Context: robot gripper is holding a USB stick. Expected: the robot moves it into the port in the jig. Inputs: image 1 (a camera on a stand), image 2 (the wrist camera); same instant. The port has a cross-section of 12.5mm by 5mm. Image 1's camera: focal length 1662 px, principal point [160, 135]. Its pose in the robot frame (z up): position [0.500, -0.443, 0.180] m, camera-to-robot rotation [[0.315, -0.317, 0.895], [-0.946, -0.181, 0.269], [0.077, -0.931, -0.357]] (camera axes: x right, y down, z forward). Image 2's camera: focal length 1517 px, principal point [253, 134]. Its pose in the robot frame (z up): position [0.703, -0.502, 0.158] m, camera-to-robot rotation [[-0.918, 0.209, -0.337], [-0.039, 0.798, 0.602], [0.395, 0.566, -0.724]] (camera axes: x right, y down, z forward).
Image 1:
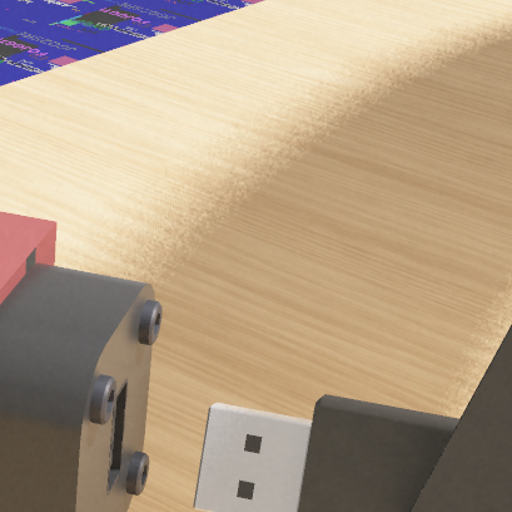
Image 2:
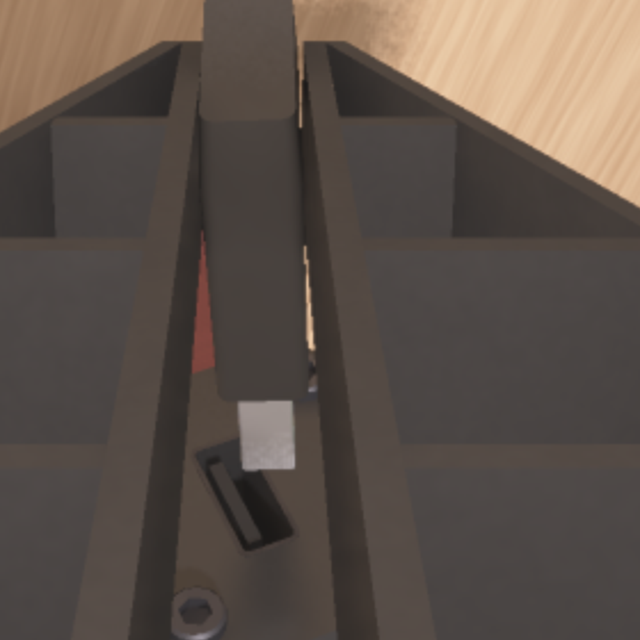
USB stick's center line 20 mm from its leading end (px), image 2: [259, 251]
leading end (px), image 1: [203, 455]
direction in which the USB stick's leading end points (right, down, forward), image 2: [0.04, 0.78, 0.63]
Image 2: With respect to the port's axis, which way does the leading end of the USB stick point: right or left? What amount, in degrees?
2 degrees right
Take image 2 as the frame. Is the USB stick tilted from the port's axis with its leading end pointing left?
no
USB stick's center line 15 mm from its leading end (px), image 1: [331, 479]
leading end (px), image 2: [268, 416]
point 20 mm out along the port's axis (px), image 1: [282, 471]
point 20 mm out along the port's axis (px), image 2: [238, 342]
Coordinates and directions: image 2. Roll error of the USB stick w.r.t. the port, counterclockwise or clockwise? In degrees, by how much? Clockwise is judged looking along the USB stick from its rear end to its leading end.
23 degrees clockwise
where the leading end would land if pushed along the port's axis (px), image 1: [113, 436]
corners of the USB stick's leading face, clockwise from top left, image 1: [208, 405], [214, 401], [198, 503], [192, 509]
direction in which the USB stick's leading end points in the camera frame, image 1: [-0.97, -0.15, 0.19]
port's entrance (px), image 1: [117, 436]
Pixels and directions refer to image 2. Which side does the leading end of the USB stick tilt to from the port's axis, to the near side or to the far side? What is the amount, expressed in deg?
1 degree to the far side
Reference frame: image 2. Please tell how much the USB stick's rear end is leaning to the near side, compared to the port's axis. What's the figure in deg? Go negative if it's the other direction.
+1
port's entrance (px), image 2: [243, 492]
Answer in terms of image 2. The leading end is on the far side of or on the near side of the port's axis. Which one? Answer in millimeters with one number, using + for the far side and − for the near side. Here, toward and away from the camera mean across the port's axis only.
0
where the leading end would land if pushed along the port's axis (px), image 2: [269, 495]
